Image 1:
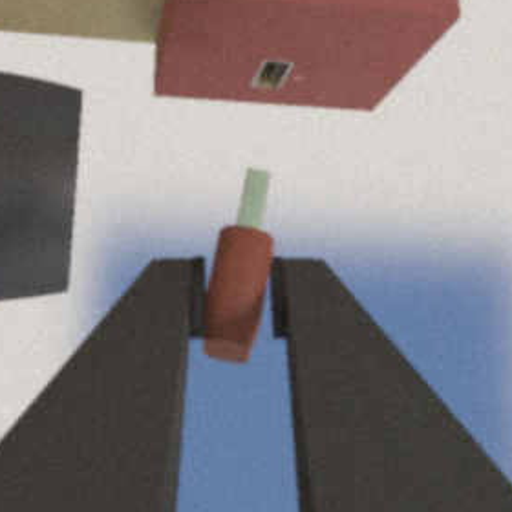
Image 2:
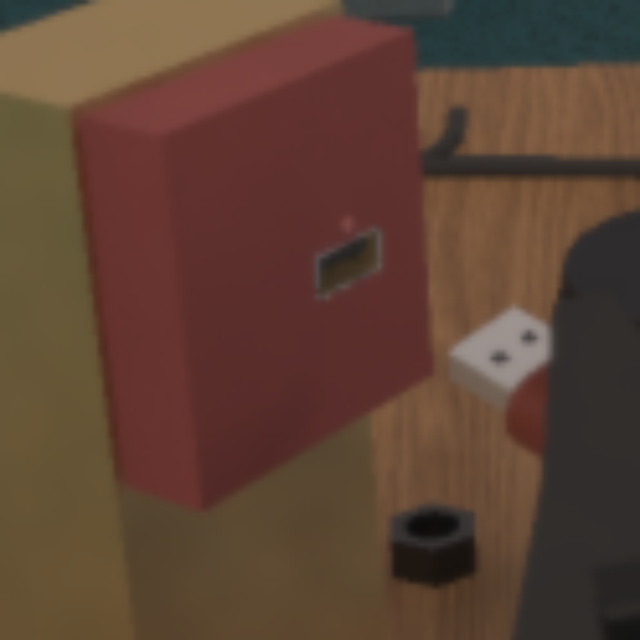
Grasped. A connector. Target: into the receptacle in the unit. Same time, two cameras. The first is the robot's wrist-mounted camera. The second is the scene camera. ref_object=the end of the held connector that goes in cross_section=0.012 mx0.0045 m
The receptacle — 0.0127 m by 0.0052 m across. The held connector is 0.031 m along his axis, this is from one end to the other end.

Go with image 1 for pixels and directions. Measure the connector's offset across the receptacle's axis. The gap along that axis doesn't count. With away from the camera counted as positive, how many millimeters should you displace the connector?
5.0 mm

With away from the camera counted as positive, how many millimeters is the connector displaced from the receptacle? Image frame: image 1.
-5.0 mm

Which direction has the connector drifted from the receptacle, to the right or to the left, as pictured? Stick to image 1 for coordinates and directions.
It has drifted to the left.

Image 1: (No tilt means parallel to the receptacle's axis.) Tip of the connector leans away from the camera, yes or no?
Yes

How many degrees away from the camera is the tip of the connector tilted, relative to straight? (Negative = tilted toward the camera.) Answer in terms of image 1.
9°

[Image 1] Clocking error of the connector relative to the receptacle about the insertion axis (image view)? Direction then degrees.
CCW 11 deg

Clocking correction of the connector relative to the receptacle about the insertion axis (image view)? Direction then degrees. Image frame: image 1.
CW 11 deg

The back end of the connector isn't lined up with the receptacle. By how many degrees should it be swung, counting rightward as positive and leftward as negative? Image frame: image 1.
+11°
